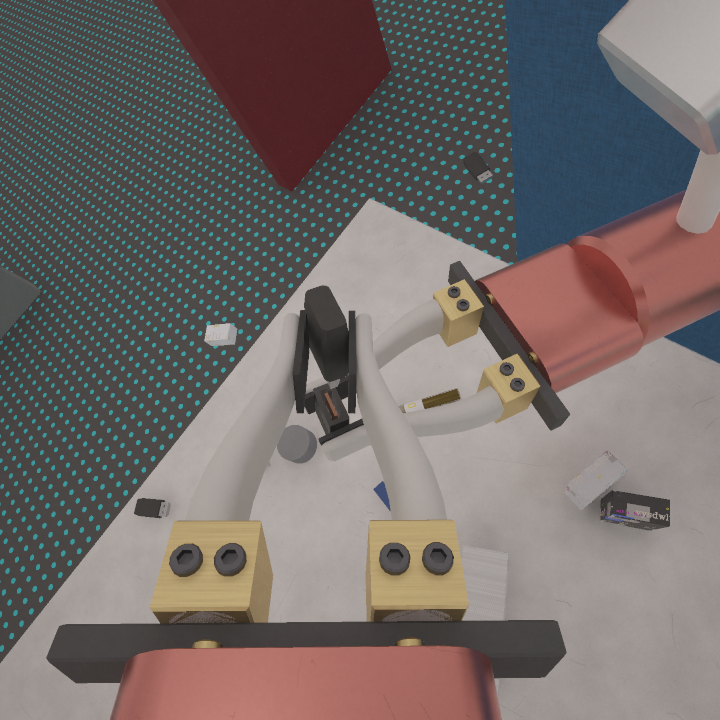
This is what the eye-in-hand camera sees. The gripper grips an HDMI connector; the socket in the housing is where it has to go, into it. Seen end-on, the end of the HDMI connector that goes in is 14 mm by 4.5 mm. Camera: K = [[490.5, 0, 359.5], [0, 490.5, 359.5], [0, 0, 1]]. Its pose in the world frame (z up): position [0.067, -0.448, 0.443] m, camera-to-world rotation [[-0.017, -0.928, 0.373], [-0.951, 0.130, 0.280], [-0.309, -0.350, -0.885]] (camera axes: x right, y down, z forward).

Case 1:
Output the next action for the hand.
It's lined up and straight, so push it straight in.

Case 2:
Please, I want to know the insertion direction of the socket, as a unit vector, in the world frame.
[-0.15, 0.33, -0.93]

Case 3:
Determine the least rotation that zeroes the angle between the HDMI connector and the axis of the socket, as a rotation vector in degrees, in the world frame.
[0, 0, 0]

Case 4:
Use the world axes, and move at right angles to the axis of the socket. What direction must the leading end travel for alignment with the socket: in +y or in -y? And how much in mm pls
0 mm

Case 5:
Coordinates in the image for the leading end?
(329, 371)

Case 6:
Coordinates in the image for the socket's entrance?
(331, 403)

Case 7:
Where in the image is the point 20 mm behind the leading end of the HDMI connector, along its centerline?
(327, 341)

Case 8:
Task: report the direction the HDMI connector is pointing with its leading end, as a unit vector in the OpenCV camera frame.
[-0.02, 0.51, 0.86]

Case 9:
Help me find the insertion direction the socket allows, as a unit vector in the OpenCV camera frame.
[-0.02, 0.51, 0.86]

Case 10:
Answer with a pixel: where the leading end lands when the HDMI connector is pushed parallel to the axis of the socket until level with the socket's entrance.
(331, 403)
